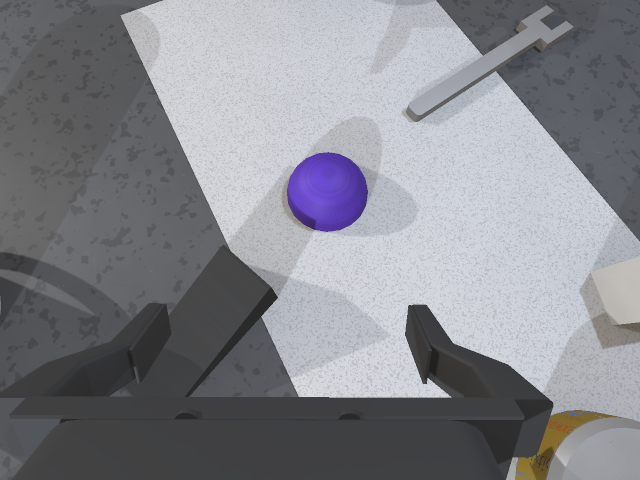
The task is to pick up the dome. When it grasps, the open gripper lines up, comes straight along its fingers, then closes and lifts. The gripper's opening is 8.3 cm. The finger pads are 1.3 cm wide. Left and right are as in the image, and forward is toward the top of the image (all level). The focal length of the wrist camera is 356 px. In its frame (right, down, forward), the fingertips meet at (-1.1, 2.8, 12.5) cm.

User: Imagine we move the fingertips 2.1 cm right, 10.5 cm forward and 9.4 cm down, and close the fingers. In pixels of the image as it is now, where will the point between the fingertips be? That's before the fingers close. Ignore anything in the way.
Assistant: (332, 178)

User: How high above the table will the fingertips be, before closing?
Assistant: 0.7 cm

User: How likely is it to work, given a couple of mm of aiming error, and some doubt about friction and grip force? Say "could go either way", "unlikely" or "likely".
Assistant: likely

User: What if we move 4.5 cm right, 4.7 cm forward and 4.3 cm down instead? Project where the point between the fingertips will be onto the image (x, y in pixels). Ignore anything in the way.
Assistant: (386, 234)

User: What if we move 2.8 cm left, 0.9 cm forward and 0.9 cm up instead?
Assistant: (203, 290)

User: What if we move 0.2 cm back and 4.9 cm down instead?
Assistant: (295, 333)

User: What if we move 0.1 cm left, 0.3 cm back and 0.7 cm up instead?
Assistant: (283, 325)
